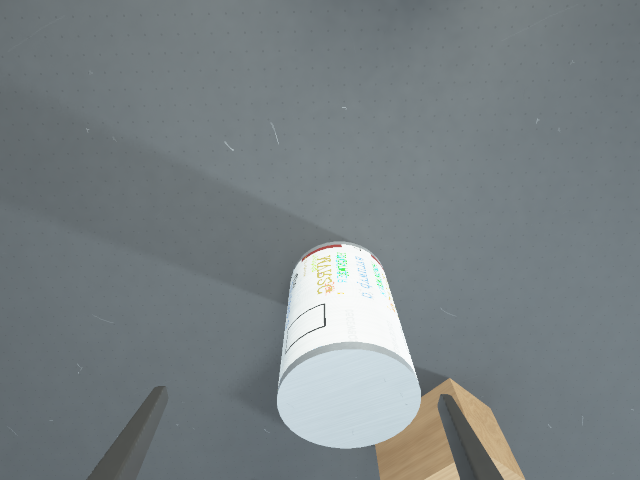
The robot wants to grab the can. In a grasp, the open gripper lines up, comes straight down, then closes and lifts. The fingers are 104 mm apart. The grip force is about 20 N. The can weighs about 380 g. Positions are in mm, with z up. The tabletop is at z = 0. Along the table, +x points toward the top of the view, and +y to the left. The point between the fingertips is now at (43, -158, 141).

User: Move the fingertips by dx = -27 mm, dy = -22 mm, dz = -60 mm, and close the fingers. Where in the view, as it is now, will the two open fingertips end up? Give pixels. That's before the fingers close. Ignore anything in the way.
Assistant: (254, 338) and (437, 343)

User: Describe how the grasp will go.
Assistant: It's held firmly, and lifts cleanly.

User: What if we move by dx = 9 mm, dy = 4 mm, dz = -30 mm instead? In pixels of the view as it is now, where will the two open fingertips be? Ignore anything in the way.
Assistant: (178, 322) and (411, 329)
